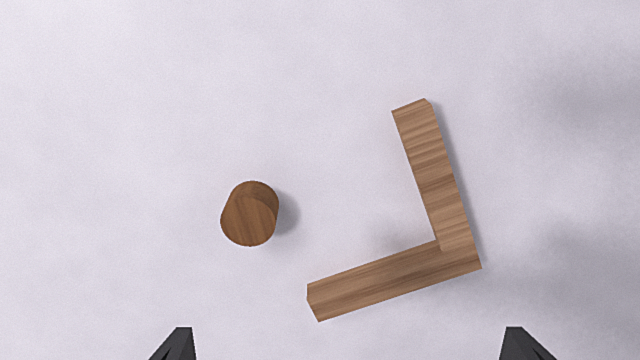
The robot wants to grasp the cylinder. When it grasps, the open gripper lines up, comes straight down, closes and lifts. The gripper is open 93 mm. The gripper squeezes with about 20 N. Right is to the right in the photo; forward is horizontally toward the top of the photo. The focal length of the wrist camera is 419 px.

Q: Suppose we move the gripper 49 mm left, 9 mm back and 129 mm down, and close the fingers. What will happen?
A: It's held firmly, and lifts cleanly.
